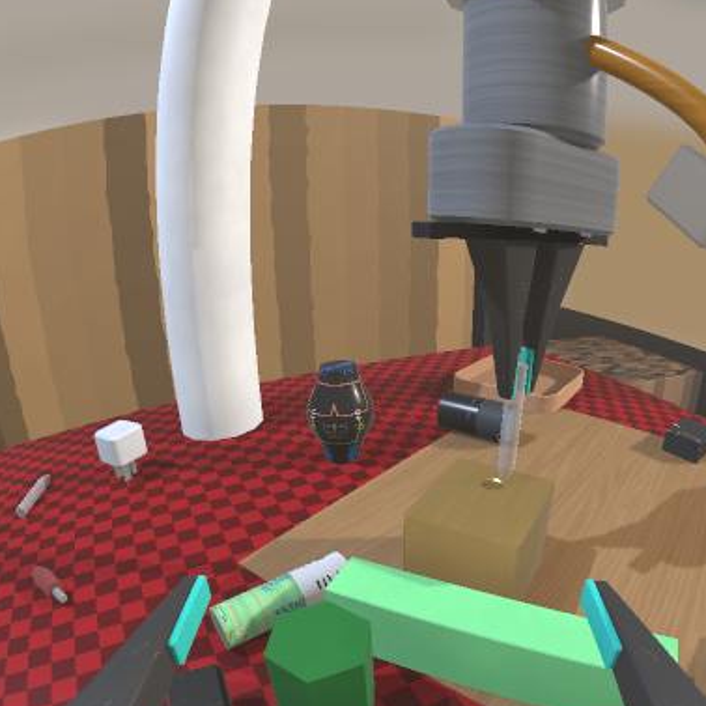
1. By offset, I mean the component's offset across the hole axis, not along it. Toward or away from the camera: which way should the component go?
Toward the camera
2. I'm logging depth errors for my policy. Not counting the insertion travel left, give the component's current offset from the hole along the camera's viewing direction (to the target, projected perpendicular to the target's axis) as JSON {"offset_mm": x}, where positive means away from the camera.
{"offset_mm": 4.7}
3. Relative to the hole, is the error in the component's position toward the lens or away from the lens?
Away from the lens
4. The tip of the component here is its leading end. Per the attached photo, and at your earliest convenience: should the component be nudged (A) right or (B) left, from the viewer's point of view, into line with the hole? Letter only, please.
B
